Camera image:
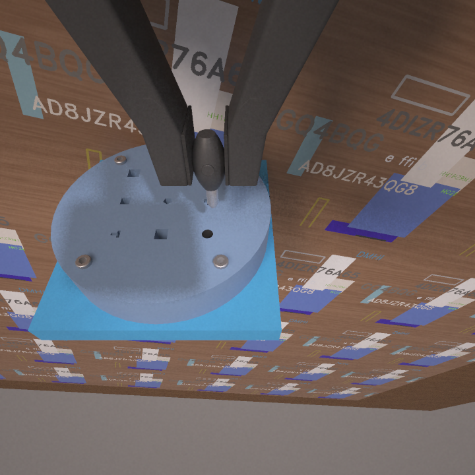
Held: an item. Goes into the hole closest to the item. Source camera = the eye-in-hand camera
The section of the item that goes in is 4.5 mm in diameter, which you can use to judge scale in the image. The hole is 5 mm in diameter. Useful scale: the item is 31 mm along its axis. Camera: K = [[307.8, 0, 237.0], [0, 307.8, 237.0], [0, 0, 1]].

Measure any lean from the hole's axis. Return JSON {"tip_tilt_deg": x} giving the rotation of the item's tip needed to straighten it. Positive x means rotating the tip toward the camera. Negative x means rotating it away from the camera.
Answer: {"tip_tilt_deg": -5}
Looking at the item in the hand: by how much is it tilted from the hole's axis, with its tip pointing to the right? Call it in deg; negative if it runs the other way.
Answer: 0
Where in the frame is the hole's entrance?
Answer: [207, 234]
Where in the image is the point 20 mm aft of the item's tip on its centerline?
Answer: [209, 163]
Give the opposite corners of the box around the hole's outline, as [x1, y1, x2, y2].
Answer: [201, 229, 213, 238]
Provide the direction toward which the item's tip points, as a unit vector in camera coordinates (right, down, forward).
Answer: [0.01, 0.68, 0.73]
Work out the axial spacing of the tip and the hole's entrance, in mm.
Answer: 17.5 mm
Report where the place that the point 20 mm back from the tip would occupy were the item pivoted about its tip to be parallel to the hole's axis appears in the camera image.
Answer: [209, 166]
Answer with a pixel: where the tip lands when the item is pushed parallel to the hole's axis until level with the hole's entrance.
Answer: [215, 233]
